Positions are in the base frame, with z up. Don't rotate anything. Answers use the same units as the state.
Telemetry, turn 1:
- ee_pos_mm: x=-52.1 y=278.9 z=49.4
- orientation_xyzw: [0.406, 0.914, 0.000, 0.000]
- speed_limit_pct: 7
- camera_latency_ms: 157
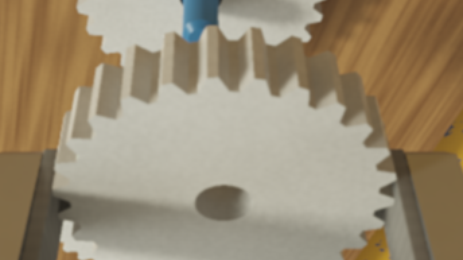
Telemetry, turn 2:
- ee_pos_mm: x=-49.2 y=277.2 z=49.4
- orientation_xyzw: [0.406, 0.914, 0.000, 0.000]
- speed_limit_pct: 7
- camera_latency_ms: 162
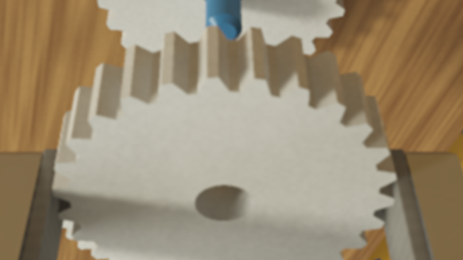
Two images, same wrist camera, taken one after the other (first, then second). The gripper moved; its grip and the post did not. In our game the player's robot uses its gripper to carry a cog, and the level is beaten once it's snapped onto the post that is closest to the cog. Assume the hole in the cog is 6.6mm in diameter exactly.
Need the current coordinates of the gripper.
x=-49.2 y=277.2 z=49.4

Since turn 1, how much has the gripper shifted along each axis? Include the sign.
x=2.9 y=-1.7 z=0.0

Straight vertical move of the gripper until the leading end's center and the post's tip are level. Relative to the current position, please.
x=0.0 y=0.0 z=-22.3
